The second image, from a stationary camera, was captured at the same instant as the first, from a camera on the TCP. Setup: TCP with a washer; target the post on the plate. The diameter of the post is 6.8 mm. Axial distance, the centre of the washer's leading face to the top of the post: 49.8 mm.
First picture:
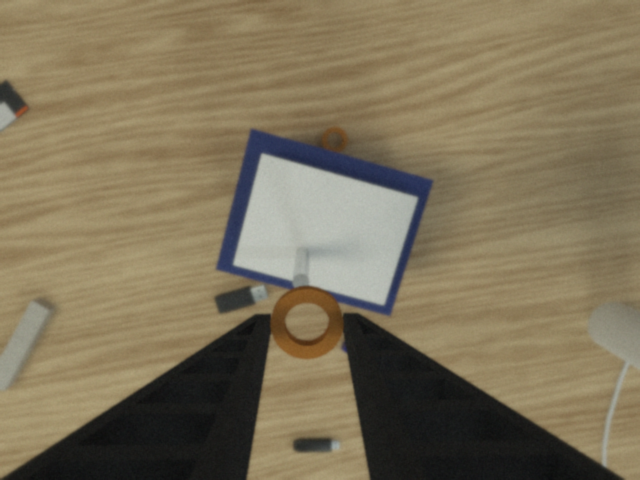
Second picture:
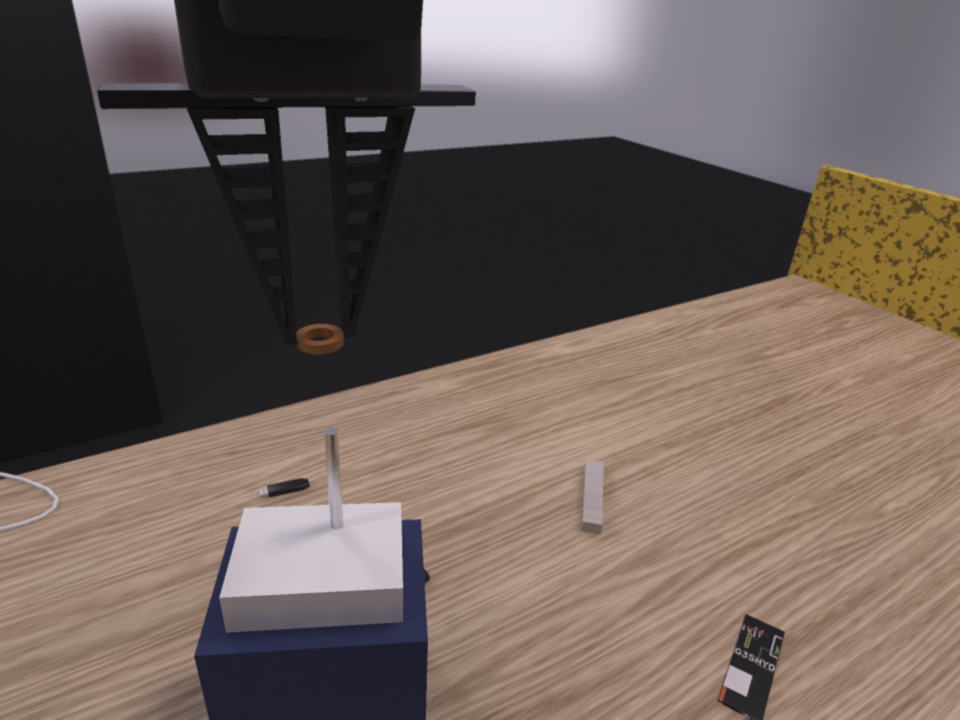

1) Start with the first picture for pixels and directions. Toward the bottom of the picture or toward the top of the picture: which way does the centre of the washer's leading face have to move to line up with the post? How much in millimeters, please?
down, 1.7 mm
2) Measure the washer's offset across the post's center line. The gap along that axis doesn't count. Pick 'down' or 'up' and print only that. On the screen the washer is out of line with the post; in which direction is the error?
up
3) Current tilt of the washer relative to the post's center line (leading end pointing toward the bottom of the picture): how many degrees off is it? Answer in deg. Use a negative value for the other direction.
0
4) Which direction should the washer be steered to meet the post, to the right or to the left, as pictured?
It should be steered to the left.
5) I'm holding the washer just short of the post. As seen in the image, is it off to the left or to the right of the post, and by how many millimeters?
To the right, 2.5 mm
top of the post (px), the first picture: (300, 281)
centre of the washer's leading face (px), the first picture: (307, 319)
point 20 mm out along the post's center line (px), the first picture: (300, 296)
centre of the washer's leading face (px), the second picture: (320, 343)
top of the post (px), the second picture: (330, 431)
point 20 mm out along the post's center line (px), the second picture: (328, 396)
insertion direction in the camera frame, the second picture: [-0.06, 0.87, 0.49]
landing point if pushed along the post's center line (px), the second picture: (326, 433)
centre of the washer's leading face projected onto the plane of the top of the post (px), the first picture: (307, 277)
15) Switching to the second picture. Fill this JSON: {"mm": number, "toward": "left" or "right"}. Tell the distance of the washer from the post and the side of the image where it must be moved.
{"mm": 2.2, "toward": "right"}
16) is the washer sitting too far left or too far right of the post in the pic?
too far left
